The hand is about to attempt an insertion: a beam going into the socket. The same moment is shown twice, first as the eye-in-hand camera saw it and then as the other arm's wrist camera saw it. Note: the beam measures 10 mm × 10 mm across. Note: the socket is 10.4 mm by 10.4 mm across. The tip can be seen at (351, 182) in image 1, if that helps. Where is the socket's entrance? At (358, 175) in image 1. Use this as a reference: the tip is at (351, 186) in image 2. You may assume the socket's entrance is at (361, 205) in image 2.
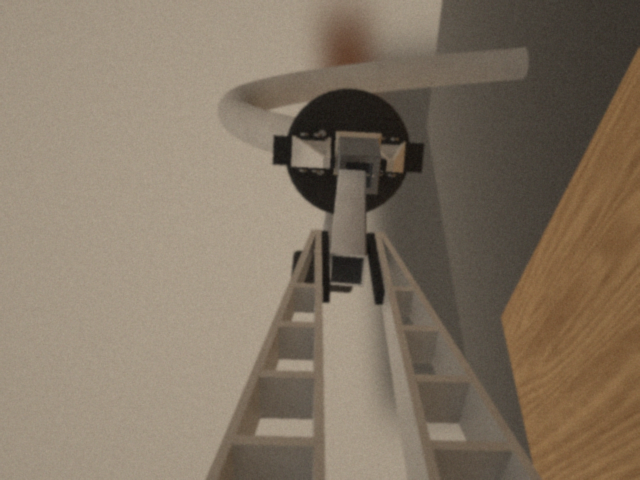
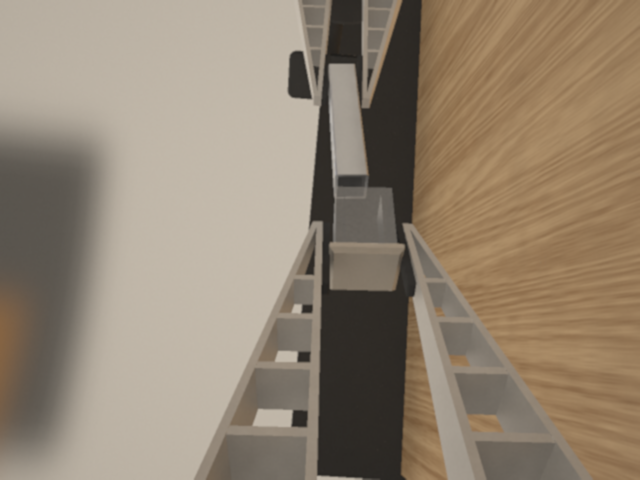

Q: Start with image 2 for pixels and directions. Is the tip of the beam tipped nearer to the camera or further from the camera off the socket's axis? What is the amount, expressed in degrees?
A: Nearer, 1°
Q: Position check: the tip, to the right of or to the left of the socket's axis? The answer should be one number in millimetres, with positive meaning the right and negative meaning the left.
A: -3
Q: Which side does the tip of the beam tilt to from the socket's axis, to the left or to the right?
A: Right
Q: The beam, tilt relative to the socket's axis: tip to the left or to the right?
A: Right
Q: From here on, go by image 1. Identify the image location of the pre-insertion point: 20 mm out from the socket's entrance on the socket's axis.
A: (360, 196)
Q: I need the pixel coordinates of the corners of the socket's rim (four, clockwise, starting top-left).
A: (346, 161), (373, 163), (370, 188), (344, 186)
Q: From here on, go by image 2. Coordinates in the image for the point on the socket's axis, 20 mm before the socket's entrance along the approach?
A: (359, 159)
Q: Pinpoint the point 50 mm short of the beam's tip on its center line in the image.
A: (342, 93)
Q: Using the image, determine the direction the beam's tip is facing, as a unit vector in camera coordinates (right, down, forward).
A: [0.02, 0.76, -0.65]
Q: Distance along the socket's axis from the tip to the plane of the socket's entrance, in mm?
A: 8 mm
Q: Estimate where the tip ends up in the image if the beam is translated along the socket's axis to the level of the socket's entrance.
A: (351, 205)
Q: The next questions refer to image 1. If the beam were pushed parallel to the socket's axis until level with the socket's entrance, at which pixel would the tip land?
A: (351, 174)
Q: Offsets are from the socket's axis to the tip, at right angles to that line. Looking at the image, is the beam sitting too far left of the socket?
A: Yes
